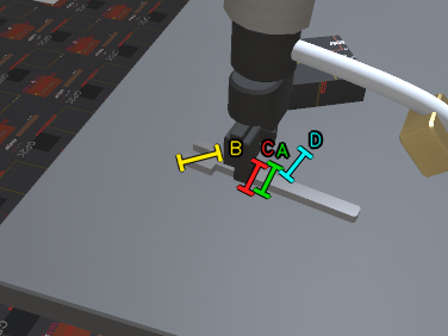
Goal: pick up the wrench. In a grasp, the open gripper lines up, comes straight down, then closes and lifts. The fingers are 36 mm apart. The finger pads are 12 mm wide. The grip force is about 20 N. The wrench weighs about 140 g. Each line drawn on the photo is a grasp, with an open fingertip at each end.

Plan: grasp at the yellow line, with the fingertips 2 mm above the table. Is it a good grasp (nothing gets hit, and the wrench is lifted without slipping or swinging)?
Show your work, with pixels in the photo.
Open fingertips: (180, 162) and (218, 152)
Way in: a finger hits the wrench at (218, 147).
Answer: No
